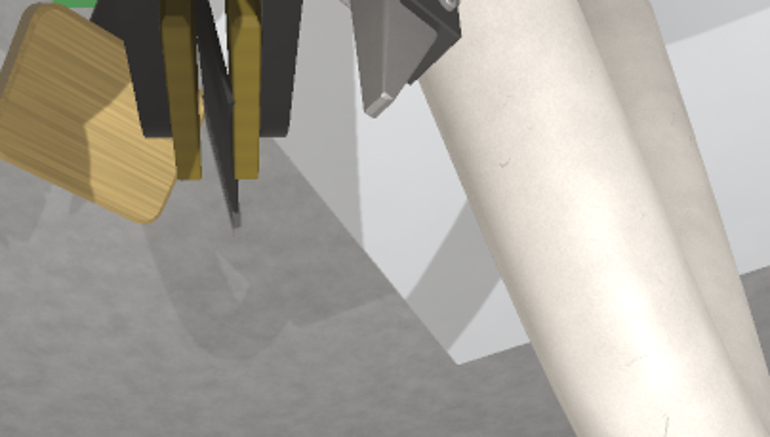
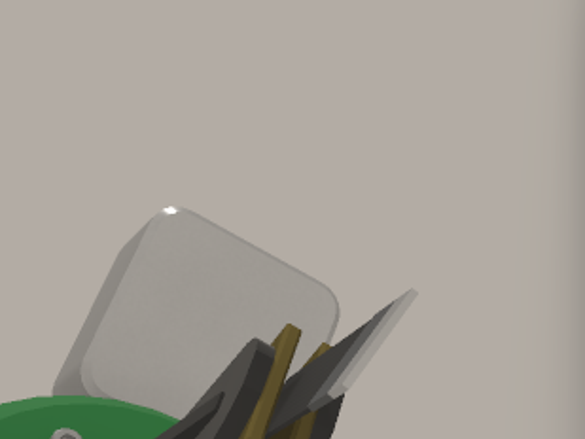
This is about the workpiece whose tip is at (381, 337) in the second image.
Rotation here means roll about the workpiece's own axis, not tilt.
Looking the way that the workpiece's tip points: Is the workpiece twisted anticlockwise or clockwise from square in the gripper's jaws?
Anticlockwise
